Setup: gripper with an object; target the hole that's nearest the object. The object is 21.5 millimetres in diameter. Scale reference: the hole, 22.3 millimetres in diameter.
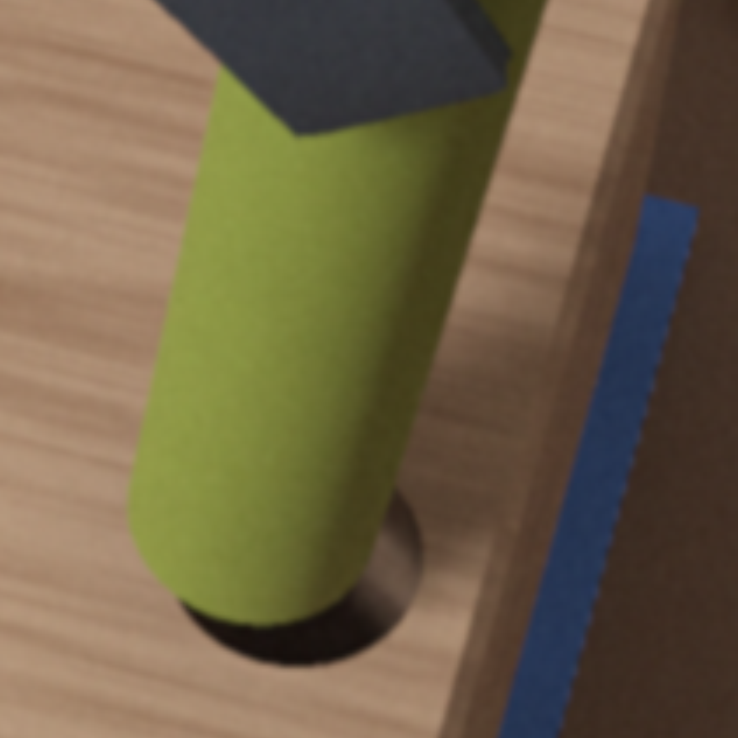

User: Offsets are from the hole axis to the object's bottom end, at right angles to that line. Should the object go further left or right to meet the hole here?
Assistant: right
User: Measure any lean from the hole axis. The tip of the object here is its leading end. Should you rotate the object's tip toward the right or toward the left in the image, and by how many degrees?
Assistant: Toward the right, 6°
